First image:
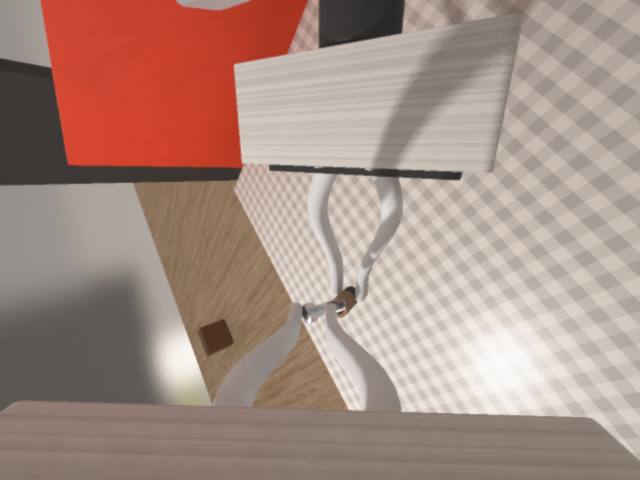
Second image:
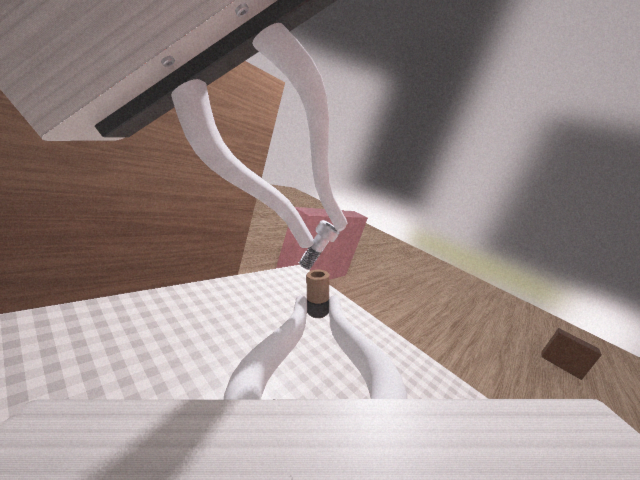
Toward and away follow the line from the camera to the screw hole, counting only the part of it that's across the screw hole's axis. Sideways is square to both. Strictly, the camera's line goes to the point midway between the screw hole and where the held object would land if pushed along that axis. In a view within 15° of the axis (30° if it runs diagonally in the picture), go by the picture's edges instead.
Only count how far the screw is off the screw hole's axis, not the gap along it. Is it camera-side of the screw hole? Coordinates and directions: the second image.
Yes.

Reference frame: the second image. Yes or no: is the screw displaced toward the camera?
Yes

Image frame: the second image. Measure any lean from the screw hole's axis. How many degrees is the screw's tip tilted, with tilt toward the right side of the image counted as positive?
-32.6°

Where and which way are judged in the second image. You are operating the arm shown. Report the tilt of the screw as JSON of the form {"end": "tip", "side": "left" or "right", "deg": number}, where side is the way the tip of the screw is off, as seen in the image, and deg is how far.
{"end": "tip", "side": "left", "deg": 32.6}

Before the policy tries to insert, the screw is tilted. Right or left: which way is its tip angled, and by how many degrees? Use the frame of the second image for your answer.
Left, 32.6 degrees

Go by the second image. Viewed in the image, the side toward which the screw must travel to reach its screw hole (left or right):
Right
